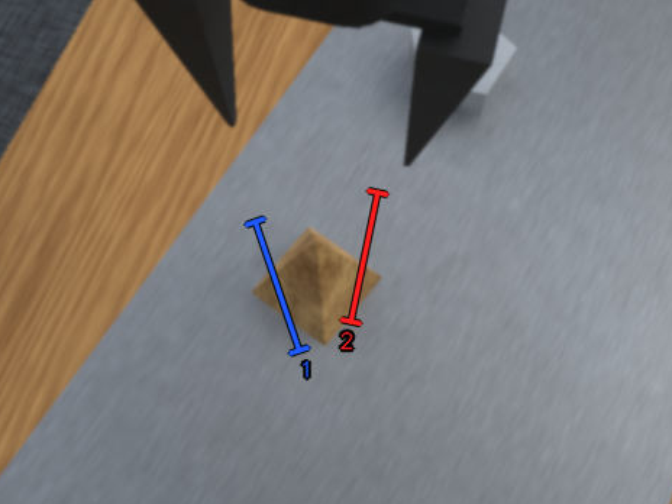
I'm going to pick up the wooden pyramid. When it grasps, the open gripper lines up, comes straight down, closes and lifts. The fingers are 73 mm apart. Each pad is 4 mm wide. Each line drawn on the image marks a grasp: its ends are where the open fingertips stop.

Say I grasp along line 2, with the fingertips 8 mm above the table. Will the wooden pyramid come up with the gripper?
No.
